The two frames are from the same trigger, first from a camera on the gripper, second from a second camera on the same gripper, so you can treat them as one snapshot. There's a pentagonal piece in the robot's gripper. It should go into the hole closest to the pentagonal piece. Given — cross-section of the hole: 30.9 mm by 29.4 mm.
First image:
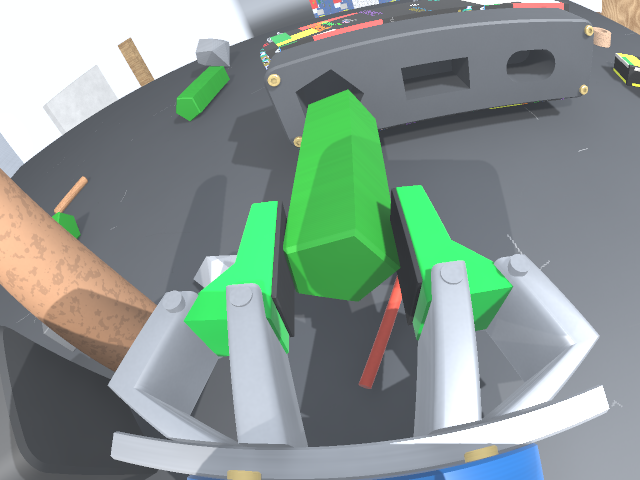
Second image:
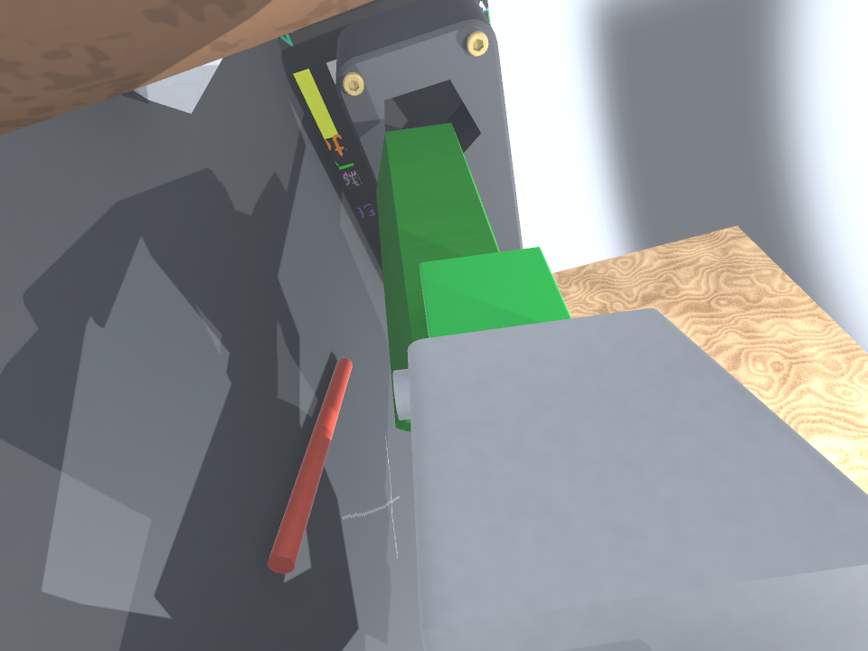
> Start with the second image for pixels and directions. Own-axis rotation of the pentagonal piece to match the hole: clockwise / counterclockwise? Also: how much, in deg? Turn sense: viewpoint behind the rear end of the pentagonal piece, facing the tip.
Counterclockwise, 10°
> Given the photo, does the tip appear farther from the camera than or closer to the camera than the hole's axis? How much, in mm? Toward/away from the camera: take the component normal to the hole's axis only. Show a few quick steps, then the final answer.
The second image: tip at (422, 167), hole at (428, 133)
The first image: tip at (339, 120), hole at (329, 102)
Let g be the gap along the axis, d the offset away from the second image's camera, and s the offset to the right in the second image
s ≈ -3.8 mm
In the second image it looks 8.6 mm out along the axis: 0.48 g + 0.88 d + 0.02 s = 8.6
In the first image it looks 3.6 mm across the axis (right is positive): 0.99 d - 0.11 s = 3.6
Solving: g = 12.2 mm, d = 3.2 mm
Final answer: Farther, 3.2 mm
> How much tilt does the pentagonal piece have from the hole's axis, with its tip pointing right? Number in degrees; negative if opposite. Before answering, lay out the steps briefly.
Tip at (422, 167)
30 mm back along its center line: (436, 228)
If it were straight, that would be at (434, 235)
The difference has a component of 2.9 px right
At about 4.04 px/mm, that's 2.9 / 4.04 = 0.7 mm
Its rear end leans asin(0.7 / 30) = 1° that way, so its tip points left
Final answer: -1
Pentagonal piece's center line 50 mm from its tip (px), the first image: (339, 192)
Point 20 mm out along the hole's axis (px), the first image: (331, 121)
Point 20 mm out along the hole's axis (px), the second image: (436, 170)
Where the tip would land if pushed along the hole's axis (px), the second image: (418, 145)
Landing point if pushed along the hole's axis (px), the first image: (338, 108)
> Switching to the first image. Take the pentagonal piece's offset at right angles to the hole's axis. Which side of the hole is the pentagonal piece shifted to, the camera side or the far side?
The far side, 3.6 mm.
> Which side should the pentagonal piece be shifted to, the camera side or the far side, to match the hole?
The camera side, 3.6 mm.
